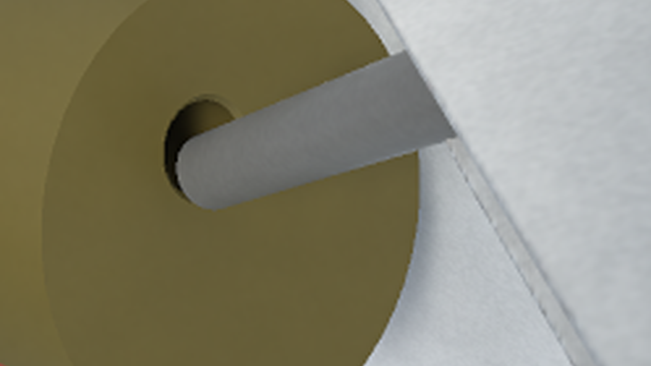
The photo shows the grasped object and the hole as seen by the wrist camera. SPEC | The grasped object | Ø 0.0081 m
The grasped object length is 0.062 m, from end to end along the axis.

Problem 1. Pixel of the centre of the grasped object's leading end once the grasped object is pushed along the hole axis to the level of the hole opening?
(189, 166)
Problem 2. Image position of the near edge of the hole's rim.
(169, 141)
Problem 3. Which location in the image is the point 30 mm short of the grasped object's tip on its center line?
(370, 114)
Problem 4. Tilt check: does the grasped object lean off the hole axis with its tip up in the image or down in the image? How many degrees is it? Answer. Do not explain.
Down, 15°
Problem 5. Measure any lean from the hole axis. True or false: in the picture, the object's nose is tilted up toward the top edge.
False
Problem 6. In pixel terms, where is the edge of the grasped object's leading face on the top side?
(213, 134)
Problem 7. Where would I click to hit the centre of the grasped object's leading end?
(210, 171)
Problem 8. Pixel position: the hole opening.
(207, 149)
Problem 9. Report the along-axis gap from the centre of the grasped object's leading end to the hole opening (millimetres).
3.6 mm
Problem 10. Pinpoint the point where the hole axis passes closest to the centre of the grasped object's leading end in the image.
(228, 153)
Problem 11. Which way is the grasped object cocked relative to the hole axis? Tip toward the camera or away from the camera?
Away
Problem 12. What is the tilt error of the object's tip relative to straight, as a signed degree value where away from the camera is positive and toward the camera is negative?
+14°
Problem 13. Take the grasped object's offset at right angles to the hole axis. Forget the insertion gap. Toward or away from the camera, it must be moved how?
Away from the camera
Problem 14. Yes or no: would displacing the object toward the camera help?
No
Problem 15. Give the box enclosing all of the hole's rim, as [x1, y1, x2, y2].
[168, 100, 244, 198]
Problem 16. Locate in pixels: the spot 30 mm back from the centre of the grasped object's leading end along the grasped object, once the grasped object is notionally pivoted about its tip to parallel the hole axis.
(425, 220)
